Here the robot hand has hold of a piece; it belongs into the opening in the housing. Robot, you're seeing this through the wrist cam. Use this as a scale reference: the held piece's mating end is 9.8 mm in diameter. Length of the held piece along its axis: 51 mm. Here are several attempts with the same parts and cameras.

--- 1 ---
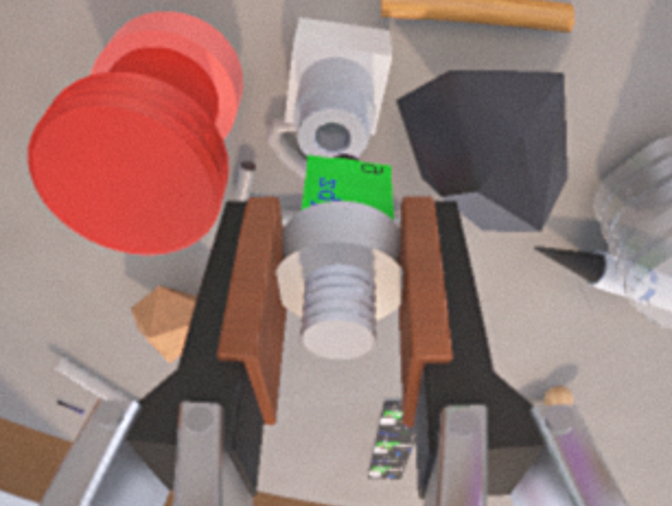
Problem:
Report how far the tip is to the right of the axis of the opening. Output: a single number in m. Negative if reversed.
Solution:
+0.004

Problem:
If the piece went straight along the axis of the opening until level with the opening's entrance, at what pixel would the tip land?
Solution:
[346, 127]

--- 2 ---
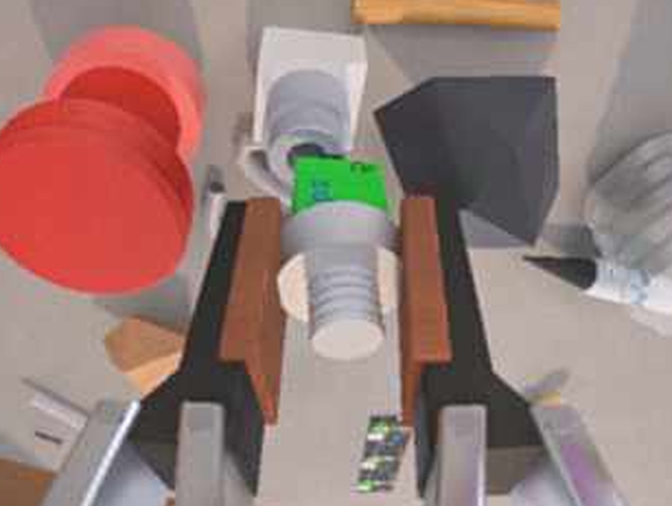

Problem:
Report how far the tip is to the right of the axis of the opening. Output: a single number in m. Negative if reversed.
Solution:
+0.006

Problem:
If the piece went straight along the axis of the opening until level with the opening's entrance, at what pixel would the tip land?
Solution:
[330, 161]
